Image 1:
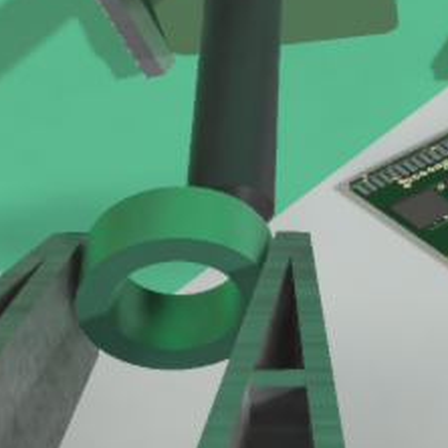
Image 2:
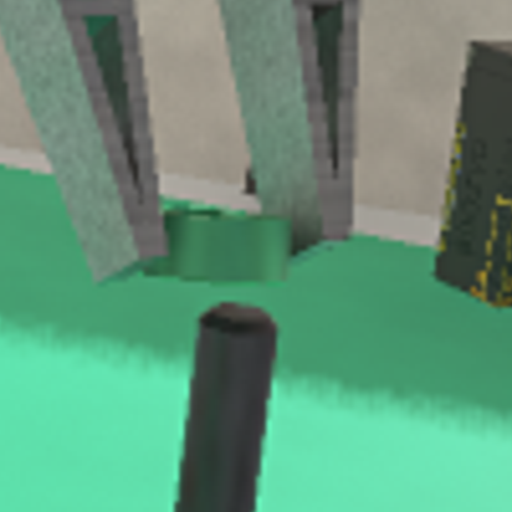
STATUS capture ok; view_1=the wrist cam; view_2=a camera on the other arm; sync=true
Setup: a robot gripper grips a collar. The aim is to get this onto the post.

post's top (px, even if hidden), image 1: (228, 221)
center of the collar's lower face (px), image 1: (180, 252)
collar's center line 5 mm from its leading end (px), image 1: (178, 287)
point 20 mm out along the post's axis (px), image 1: (218, 388)
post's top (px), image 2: (240, 311)
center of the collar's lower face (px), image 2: (204, 275)
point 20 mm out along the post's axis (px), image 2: (260, 154)
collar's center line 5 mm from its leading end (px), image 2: (208, 235)
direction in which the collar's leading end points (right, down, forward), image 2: [-0.07, 0.99, 0.10]
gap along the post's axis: 4.3 mm
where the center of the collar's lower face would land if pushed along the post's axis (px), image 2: (200, 309)
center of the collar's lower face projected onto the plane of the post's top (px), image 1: (184, 218)
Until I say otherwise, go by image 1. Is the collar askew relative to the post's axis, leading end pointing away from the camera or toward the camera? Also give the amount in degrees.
away, 11°
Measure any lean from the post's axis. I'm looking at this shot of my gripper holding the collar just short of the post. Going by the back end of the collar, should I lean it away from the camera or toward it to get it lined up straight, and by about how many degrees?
Away from the camera, 11°
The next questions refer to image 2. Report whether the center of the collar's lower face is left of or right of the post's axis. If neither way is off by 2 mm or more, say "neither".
left
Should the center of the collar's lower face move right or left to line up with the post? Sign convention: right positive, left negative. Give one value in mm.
4.8
